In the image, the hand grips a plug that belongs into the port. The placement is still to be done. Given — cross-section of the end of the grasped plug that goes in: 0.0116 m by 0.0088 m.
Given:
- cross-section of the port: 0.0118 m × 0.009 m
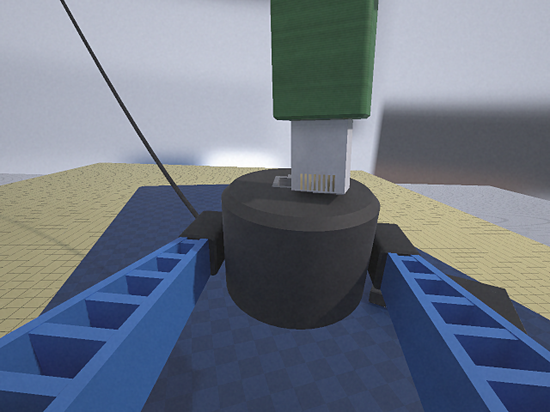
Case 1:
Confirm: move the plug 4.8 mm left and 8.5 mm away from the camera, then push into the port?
No. Swing the plug's tail end 4° right and 7° toward the camera, pivoting on its tip. Turn it 17° counterclockwise, as seen from its tail end. Then make that move, and guide it straight in.
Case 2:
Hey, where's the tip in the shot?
[320, 189]
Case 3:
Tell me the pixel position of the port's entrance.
[301, 182]
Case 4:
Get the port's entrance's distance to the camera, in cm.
6.9 cm
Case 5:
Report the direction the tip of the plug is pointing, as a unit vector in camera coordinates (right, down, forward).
[0.02, 0.96, 0.28]
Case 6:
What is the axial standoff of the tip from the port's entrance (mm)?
1.5
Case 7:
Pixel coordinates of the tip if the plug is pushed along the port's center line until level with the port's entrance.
[320, 196]
